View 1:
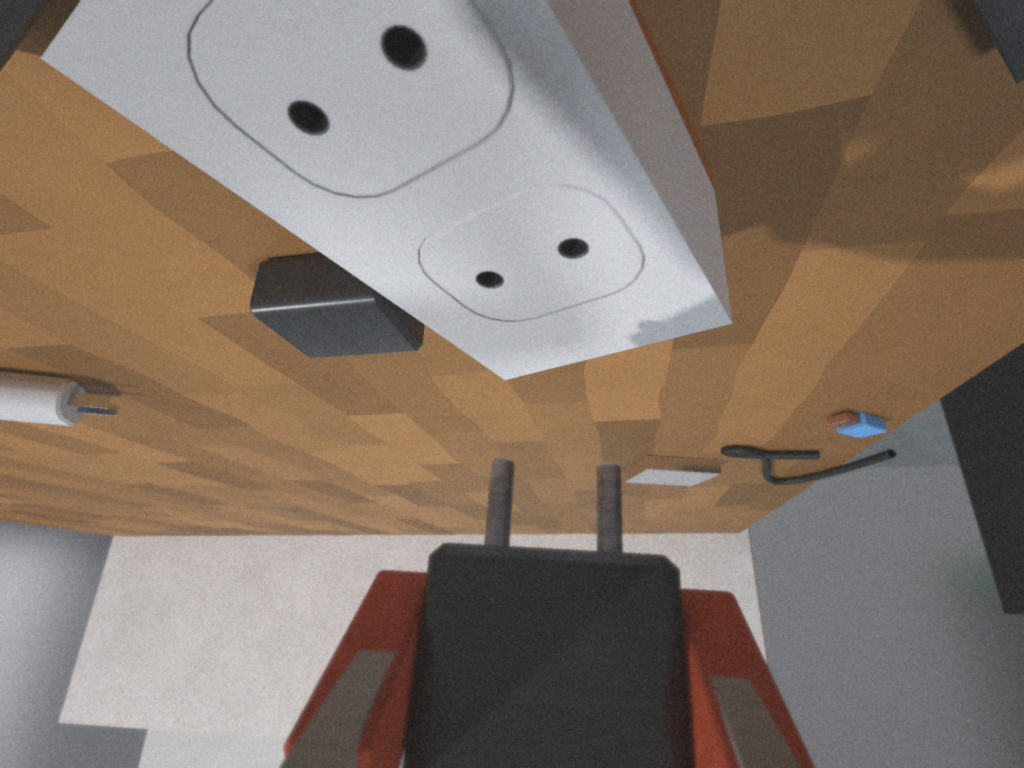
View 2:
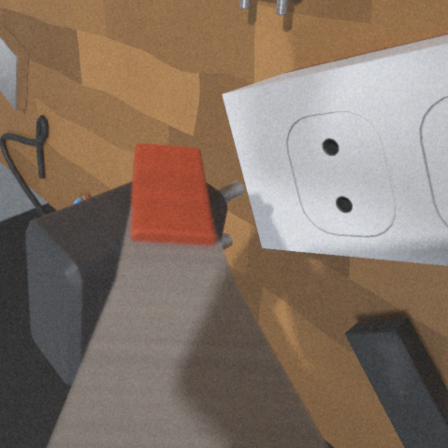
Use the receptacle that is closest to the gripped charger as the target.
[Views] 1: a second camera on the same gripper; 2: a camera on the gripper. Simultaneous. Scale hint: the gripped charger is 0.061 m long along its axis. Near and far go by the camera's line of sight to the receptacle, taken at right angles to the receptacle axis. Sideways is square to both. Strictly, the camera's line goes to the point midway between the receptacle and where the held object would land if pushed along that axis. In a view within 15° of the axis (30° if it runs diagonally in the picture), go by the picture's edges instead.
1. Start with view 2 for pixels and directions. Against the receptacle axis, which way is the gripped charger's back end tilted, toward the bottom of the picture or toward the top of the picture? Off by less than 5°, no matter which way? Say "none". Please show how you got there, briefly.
Tip at (233, 214)
50 mm back along its center line: (90, 288)
If it were straight, that would be at (95, 293)
The difference has a component of 6.7 px toward the top of the picture
At about 4.37 px/mm, that's 6.7 / 4.37 = 1.5 mm
Its back end leans asin(1.5 / 50) = 2° that way, so its tip points toward the bottom of the picture
Final answer: none

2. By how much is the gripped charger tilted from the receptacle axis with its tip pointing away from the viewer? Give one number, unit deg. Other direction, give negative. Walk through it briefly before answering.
Tip at (233, 214)
50 mm back along its center line: (90, 288)
If it were straight, that would be at (95, 293)
The difference has a component of 2.2 px away from the viewer
At about 1.89 px/mm, that's 2.2 / 1.89 = 1.2 mm
Its back end leans asin(1.2 / 50) = 1° that way, so its tip points toward the viewer
Final answer: -1

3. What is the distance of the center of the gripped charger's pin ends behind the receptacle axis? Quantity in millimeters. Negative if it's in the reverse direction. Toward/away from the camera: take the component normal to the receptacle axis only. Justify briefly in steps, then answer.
View 2: tip at (233, 214), receptacle at (337, 176)
View 1: tip at (555, 462), receptacle at (529, 265)
Let g be the gap along the axis, d the offset away from view 2's camera, and s the offset downward in view 2
s ≈ -5.9 mm
In view 2 it looks 29.8 mm out along the axis: 0.58 g + 0.81 d + 0.02 s = 29.8
In view 1 it looks 7.1 mm across the axis (right is positive): 0.86 d + 0.5 s = 7.1
Solving: g = 35.3 mm, d = 11.7 mm
Final answer: 11.7

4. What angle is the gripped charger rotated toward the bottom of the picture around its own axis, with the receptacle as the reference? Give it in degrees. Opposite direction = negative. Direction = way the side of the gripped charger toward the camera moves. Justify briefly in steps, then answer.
Across its tip, its midline runs from (228, 210) to (239, 218)
Matched to the receptacle, that would run from (228, 214) to (238, 214)
So it's rolled about 31° toward the bottom of the picture
Final answer: 31

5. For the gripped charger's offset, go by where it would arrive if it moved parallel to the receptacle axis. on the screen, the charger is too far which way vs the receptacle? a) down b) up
b

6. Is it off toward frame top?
Yes
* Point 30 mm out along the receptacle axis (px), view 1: (519, 409)
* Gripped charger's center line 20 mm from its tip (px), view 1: (551, 580)
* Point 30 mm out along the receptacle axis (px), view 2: (281, 210)
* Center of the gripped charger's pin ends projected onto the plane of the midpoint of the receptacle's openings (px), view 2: (301, 175)
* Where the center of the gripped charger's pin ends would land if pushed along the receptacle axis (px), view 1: (561, 300)

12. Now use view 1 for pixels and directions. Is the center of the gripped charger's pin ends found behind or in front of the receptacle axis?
Behind

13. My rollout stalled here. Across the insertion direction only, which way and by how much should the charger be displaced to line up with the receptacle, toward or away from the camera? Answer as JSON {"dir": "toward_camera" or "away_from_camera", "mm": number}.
{"dir": "toward_camera", "mm": 11.3}
